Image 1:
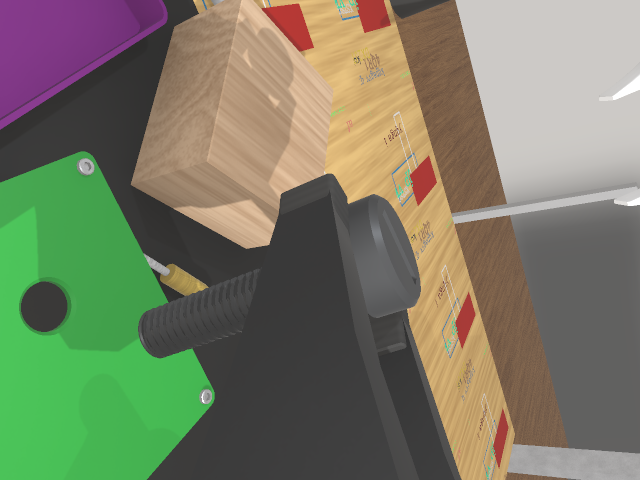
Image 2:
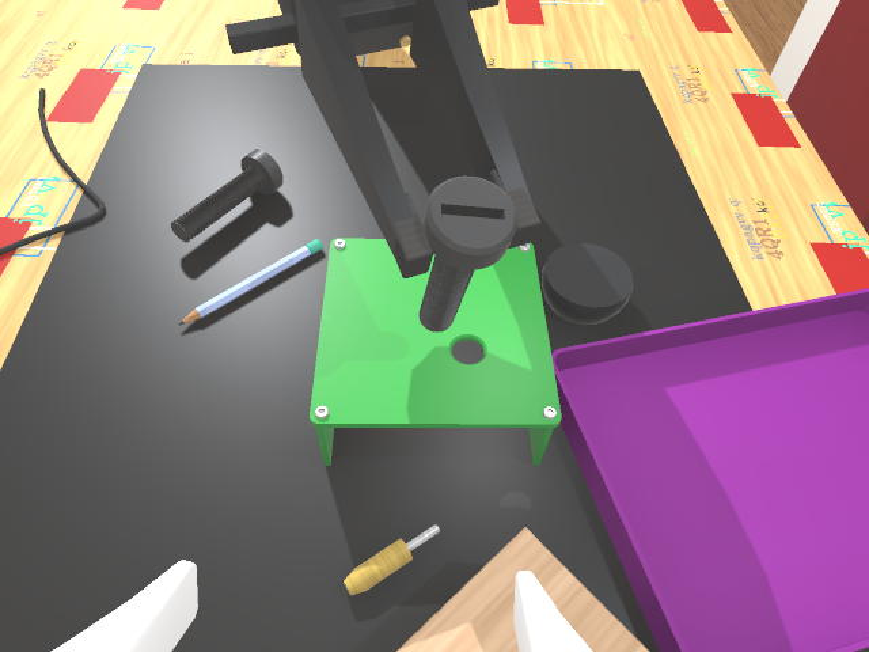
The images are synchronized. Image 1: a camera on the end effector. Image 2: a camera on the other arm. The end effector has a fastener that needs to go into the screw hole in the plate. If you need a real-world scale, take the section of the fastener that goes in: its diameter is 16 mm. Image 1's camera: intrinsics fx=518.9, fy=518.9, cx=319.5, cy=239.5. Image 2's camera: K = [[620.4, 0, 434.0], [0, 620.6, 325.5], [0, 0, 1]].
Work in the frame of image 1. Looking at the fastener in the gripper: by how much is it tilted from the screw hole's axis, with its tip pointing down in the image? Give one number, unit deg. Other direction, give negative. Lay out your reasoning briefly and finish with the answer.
Tip at (155, 333)
50 mm back along its center line: (293, 285)
If it were straight, that would be at (283, 326)
The difference has a component of 40.0 px up in the image
At about 3.77 px/mm, that's 40.0 / 3.77 = 10.6 mm
Its rear end leans asin(10.6 / 50) = 12° that way, so its tip points down in the image
Final answer: 12

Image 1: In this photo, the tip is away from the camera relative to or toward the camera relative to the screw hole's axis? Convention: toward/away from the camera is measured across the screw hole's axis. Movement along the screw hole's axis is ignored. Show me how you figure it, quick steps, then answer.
Image 1: tip at (155, 333), screw hole at (49, 306)
Image 2: tip at (436, 316), screw hole at (468, 349)
Let g be the gap along the axis, d the offset away from image 1's camera, and s the offset downward in image 1
s ≈ 11.7 mm
In image 1 it looks 28.4 mm out along the axis: 0.49 g + 0.87 d - 0.05 s = 28.4
In image 2 it looks 12.2 mm out along the axis: 0.59 g - 0.75 d + 0.28 s = 12.2
Solving: g = 33.5 mm, d = 14.5 mm
Final answer: away

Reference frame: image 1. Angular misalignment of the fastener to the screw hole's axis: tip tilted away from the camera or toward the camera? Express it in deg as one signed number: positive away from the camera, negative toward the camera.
-10
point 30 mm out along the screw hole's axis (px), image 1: (104, 299)
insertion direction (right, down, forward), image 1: [-0.83, 0.14, 0.54]
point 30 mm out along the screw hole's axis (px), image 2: (473, 310)
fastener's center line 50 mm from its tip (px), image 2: (455, 260)
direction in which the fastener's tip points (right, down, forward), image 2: [-0.14, 0.40, 0.90]
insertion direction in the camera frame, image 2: [-0.04, 0.62, 0.78]
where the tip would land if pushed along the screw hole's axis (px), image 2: (433, 360)
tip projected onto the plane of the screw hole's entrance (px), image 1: (91, 337)

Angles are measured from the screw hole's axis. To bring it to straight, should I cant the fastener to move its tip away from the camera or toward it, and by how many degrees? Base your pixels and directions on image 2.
Tip toward the camera, 14°

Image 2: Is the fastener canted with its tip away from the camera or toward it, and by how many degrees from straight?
Tip away from the camera, 14°
